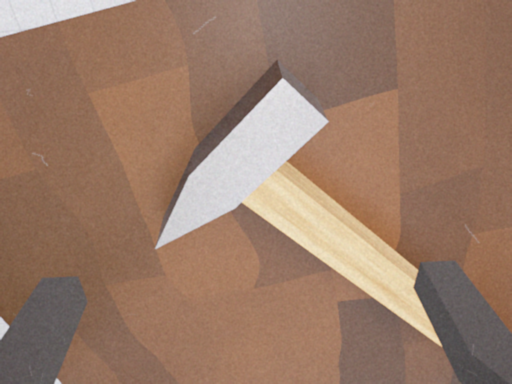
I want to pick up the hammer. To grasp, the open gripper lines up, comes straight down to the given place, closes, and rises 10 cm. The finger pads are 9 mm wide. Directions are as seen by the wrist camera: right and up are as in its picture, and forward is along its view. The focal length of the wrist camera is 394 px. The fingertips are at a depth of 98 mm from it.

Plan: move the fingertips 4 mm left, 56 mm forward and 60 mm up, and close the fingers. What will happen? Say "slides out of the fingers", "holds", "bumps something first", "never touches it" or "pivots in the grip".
slides out of the fingers

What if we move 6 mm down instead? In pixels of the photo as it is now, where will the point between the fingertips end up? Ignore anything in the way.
(251, 306)

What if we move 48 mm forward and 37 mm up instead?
(252, 153)

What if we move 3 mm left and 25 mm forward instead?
(243, 264)

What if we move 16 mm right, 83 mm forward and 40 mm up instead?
(288, 153)

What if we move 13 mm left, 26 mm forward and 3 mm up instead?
(210, 253)

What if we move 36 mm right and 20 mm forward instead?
(372, 266)
